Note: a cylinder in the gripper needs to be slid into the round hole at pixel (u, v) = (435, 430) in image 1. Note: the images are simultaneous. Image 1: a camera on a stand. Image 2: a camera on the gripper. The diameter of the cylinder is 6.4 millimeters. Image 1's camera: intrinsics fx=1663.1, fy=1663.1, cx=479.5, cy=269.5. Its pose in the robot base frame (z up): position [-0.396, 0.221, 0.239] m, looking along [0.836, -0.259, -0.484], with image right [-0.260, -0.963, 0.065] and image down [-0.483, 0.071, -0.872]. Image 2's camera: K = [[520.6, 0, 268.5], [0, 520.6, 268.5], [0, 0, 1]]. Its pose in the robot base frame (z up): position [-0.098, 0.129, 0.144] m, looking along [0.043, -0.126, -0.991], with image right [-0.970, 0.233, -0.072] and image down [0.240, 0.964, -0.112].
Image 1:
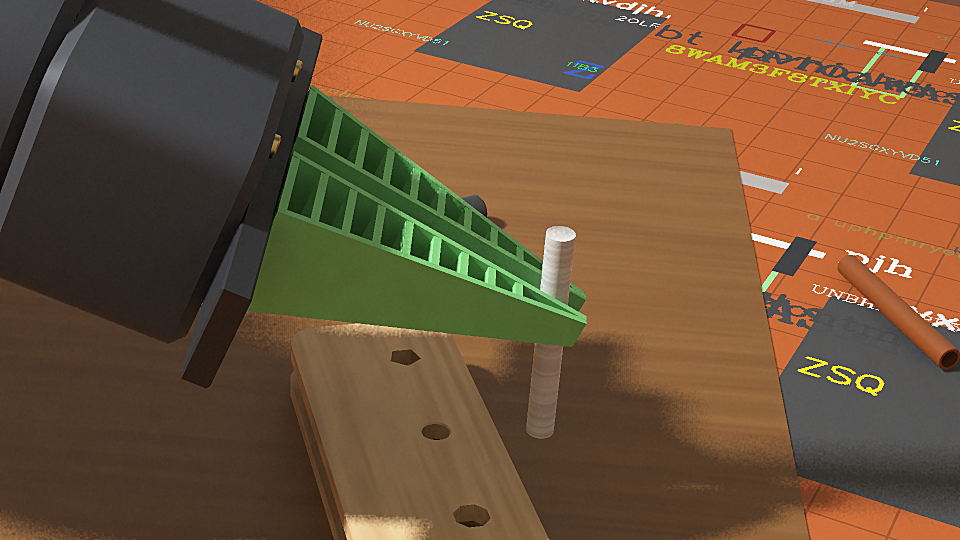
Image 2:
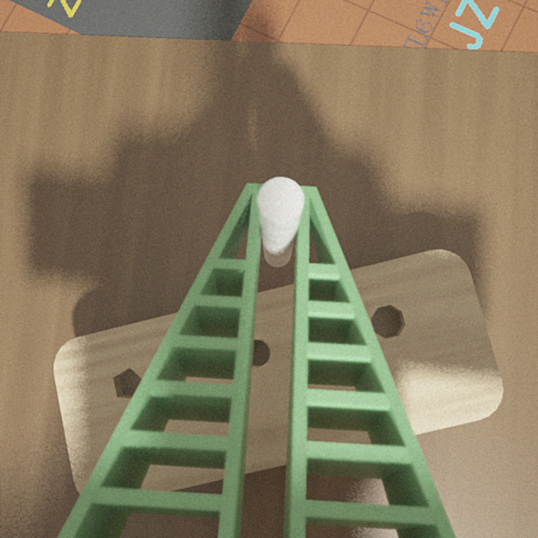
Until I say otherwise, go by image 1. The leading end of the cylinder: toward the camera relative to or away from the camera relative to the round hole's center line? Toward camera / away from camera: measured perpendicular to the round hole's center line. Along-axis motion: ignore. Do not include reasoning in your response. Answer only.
toward
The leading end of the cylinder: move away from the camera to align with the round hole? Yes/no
yes
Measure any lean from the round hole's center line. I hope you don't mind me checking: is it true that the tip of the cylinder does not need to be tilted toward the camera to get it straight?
No
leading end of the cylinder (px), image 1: (539, 429)
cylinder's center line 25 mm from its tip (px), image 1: (549, 341)
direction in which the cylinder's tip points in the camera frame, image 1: [-0.07, 0.84, 0.54]
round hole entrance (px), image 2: (256, 353)
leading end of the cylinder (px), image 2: (277, 253)
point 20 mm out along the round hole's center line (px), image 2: (247, 358)
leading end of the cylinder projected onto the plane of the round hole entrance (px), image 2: (278, 256)
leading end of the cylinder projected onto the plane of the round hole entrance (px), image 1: (538, 448)
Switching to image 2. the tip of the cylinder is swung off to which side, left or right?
left
